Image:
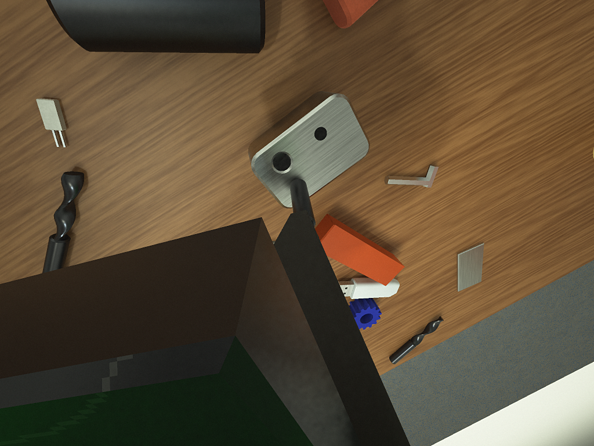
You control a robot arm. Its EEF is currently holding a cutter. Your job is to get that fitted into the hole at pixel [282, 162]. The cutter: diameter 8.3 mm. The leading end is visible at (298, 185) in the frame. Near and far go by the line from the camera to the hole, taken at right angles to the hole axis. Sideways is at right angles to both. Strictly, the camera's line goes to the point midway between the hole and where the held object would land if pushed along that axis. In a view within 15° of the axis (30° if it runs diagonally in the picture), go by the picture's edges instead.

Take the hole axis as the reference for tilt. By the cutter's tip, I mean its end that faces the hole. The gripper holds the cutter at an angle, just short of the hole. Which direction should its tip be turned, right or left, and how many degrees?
Left, 11 degrees

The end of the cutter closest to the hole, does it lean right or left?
It leans right.

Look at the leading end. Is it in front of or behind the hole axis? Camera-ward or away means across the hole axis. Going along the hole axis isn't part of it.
Behind

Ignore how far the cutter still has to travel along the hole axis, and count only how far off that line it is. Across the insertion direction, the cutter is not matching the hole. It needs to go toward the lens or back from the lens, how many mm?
Toward the lens, 13.6 mm.

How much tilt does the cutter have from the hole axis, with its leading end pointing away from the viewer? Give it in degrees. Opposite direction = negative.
-4

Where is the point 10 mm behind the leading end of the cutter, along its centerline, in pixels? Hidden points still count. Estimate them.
(300, 196)

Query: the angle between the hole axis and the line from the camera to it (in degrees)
19

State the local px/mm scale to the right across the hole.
2.2

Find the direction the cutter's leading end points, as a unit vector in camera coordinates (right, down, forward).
[-0.09, -0.61, 0.78]

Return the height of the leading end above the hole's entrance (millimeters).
0.8

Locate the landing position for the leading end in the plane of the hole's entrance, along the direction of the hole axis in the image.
(297, 185)

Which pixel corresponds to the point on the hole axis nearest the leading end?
(282, 163)
